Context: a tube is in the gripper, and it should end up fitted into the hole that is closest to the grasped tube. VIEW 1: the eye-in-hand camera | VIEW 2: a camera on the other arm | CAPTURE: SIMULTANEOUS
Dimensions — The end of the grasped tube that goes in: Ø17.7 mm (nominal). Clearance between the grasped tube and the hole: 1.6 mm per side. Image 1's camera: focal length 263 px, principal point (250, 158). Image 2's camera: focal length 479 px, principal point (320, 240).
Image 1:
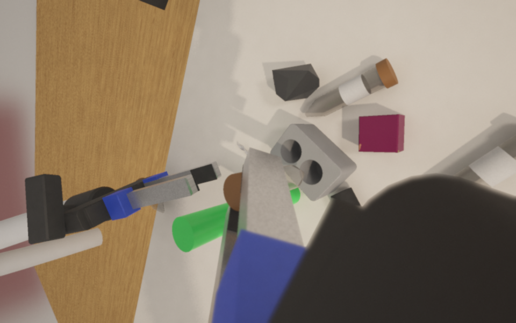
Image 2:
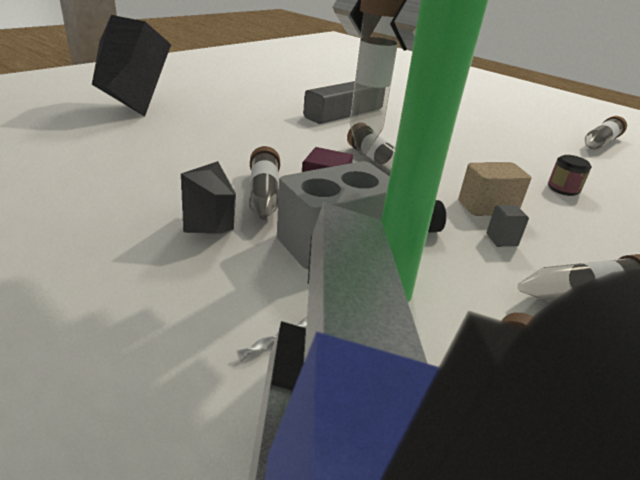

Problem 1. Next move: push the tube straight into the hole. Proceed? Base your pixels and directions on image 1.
Yes. It's lined up and straight, so guide it straight in.
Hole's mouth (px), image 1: (310, 172)
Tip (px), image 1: (302, 173)
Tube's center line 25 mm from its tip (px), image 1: (285, 178)
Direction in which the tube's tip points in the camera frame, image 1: [0.63, -0.09, 0.77]
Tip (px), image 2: (362, 153)
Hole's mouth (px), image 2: (360, 179)
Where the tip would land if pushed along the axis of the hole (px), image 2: (358, 179)
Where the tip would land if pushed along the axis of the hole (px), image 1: (310, 171)
